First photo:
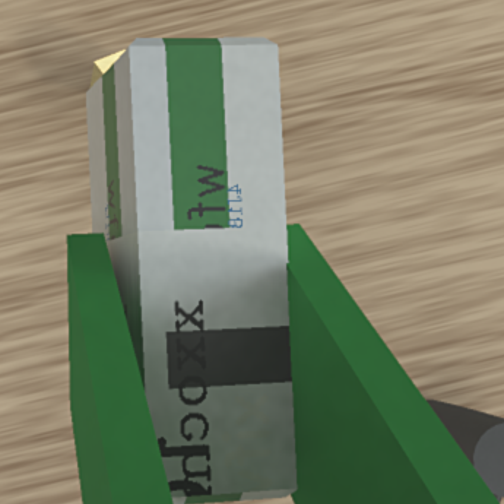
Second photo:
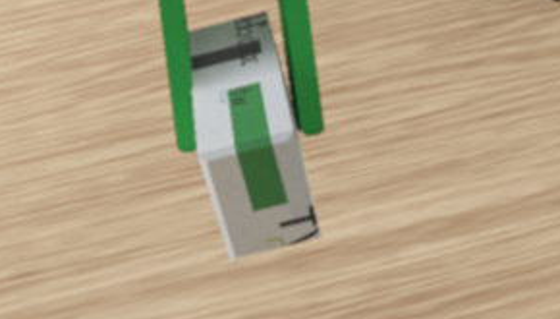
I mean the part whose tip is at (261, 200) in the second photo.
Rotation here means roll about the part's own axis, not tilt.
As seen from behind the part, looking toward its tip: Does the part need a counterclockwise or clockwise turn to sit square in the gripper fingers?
counterclockwise
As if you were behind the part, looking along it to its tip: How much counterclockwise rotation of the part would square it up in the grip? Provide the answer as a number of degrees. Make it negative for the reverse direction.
8
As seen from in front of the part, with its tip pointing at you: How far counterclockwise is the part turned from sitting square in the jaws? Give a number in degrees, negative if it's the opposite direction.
8
